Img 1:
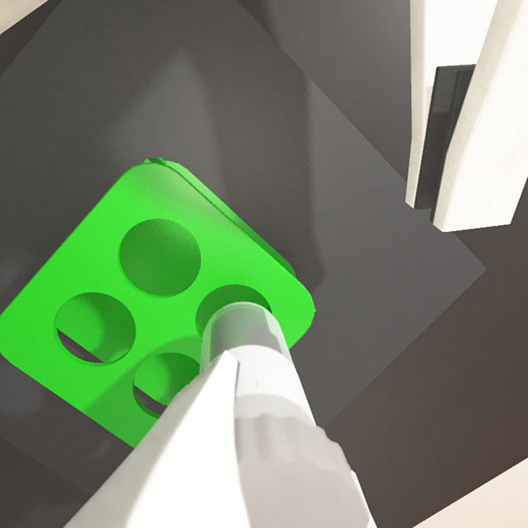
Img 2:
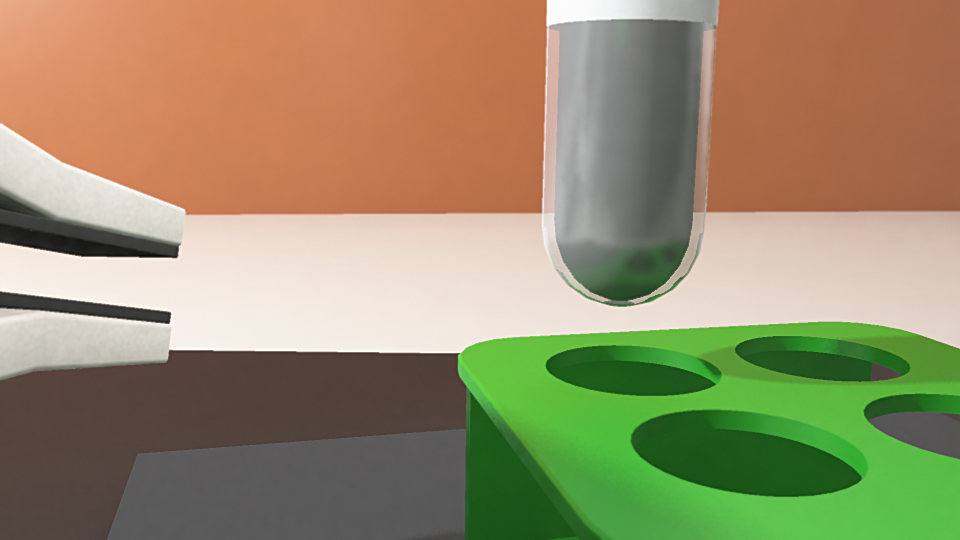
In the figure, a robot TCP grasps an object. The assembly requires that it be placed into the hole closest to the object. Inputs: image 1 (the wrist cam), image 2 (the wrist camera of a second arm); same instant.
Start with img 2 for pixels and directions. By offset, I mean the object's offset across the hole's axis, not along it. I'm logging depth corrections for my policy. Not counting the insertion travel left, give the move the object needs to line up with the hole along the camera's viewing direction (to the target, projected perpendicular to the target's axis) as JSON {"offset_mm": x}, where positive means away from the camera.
{"offset_mm": 1}
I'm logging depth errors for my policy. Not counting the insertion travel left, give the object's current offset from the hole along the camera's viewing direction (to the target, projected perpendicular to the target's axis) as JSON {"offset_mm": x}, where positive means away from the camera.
{"offset_mm": -1}
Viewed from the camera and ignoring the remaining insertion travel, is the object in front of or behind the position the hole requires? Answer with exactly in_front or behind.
in_front
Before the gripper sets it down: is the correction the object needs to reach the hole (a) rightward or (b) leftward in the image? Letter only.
a
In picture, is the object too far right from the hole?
No
